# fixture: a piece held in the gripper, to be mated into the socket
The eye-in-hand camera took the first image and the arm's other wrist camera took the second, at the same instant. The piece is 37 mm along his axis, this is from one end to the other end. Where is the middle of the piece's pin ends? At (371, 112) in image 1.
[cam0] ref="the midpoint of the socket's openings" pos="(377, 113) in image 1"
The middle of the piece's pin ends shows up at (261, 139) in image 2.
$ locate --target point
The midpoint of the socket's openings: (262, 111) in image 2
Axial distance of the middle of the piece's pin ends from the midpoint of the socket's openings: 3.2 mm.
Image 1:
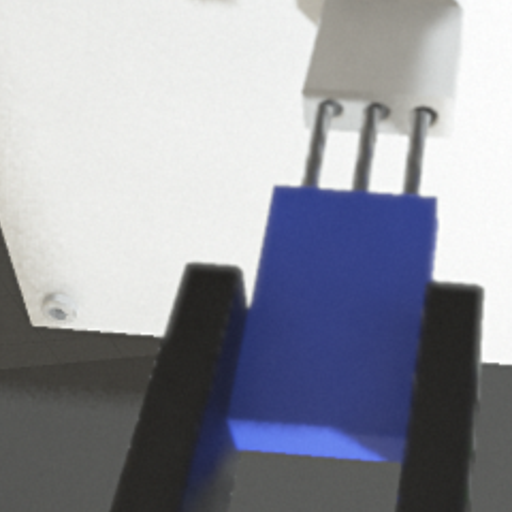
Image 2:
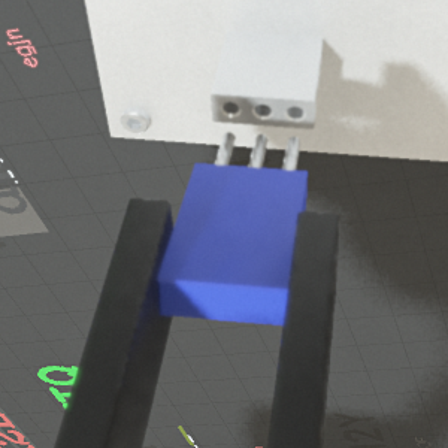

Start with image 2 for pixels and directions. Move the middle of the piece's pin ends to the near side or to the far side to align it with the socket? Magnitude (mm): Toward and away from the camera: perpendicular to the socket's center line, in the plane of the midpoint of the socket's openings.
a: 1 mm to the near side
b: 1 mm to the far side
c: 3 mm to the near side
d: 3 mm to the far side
c

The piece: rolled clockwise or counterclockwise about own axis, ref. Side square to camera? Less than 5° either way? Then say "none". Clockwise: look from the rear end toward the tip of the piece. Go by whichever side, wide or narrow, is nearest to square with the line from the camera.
Counterclockwise

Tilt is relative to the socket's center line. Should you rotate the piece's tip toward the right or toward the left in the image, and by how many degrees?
Toward the left, 2°

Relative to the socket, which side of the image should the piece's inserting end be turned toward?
Left

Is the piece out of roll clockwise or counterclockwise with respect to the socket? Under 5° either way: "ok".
ok

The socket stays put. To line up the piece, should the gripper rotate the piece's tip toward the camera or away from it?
Rotate the tip 11° toward the camera.

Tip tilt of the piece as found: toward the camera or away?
As found, the tip is tilted 11° away from the camera.
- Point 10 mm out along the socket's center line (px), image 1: (365, 179)
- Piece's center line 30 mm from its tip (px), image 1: (331, 375)
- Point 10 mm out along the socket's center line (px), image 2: (254, 157)
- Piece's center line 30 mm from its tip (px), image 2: (231, 268)
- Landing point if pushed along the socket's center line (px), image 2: (264, 125)
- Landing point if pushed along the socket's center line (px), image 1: (375, 92)

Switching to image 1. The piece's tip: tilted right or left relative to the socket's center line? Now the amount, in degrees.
Left, 2°

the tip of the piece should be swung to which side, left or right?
right
